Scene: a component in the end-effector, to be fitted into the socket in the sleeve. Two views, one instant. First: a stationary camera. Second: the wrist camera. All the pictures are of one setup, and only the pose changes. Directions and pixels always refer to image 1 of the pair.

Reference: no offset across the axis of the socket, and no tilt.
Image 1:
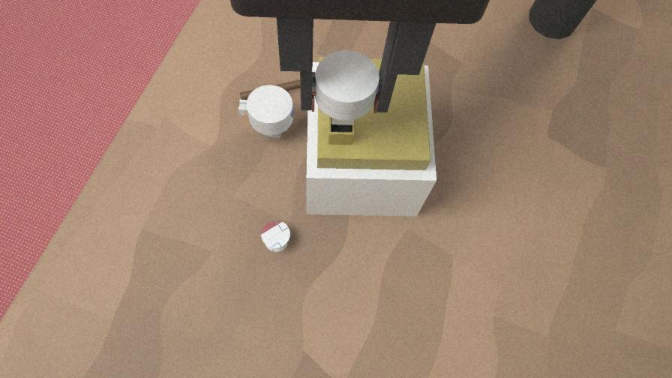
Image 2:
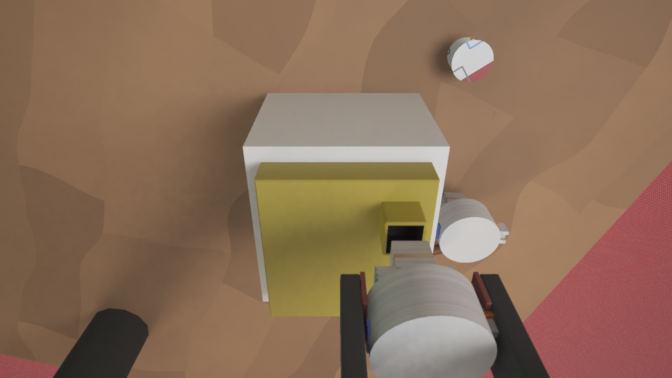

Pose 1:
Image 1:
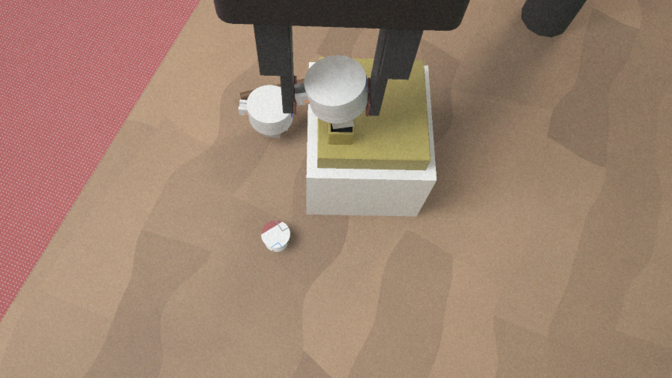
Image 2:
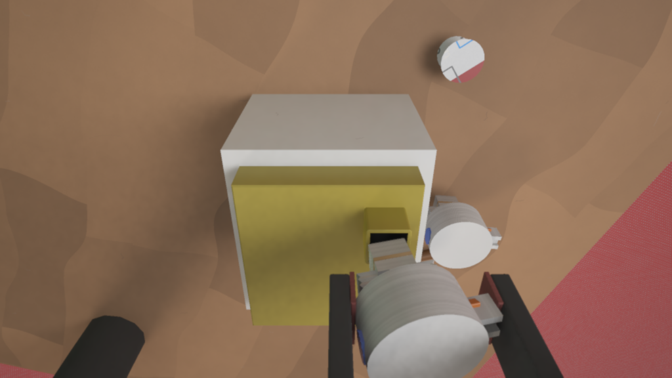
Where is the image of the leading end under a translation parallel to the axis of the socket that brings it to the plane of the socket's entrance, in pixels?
(342, 120)
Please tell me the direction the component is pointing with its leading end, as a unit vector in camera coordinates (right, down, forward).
[0.11, 0.38, 0.92]

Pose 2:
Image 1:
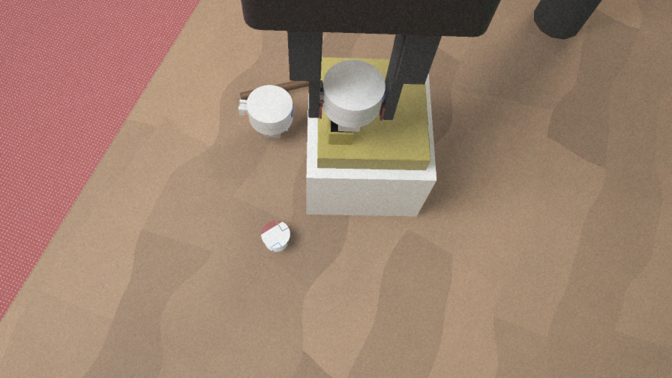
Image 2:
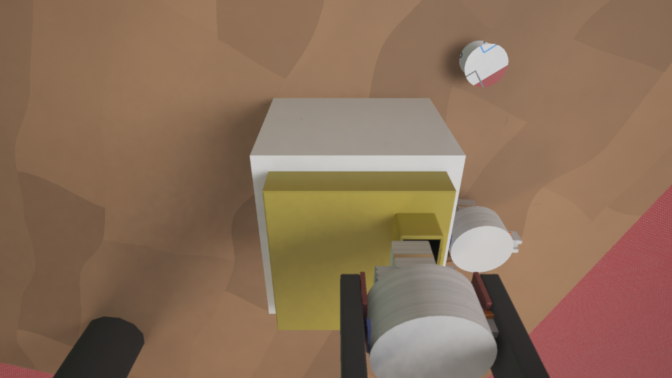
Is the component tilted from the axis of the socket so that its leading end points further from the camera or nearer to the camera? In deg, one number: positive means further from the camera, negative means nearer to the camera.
0
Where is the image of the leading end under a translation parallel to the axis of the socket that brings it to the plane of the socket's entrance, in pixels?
(348, 123)
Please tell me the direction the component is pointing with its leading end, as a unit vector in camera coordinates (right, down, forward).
[-0.05, 0.38, 0.93]
